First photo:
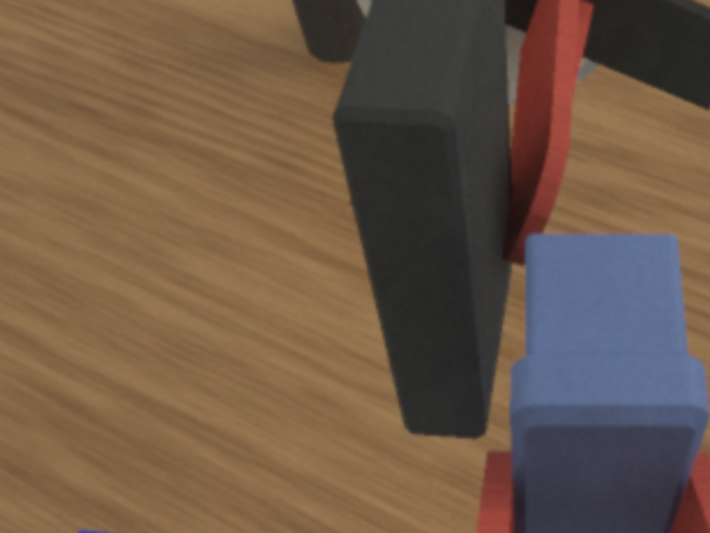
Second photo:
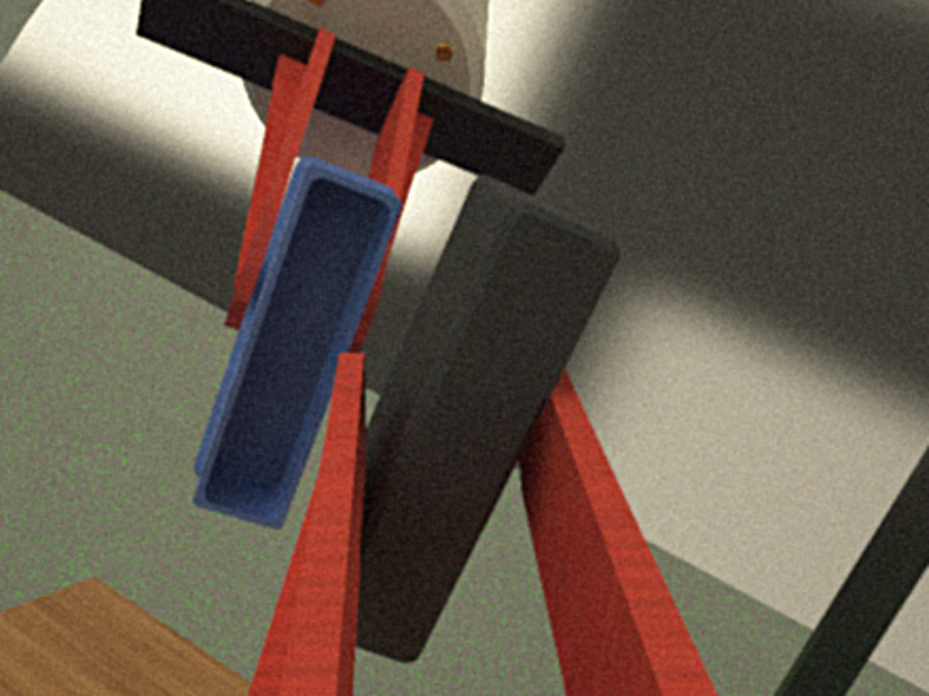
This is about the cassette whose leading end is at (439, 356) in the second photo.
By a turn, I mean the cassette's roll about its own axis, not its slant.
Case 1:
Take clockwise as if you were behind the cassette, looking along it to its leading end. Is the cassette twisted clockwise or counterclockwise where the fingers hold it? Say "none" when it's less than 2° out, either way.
clockwise
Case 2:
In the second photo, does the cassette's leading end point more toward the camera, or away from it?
away
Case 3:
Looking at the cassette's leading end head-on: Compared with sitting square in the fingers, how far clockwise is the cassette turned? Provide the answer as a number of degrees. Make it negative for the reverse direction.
-22
